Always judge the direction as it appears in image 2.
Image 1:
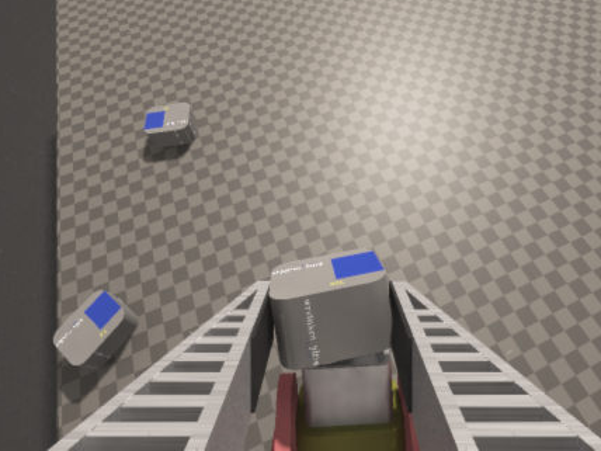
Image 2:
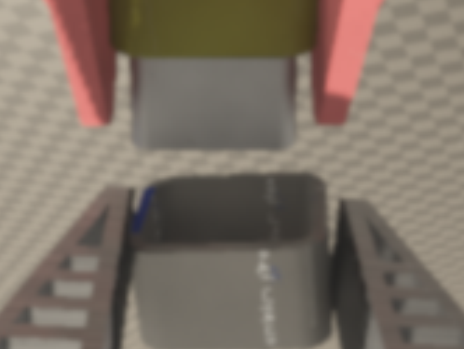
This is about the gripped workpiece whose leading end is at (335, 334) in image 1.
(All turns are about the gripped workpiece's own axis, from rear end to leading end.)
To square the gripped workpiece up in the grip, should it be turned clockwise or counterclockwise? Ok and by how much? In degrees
6° counterclockwise
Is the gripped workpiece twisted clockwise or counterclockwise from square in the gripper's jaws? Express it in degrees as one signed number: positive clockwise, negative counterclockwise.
6
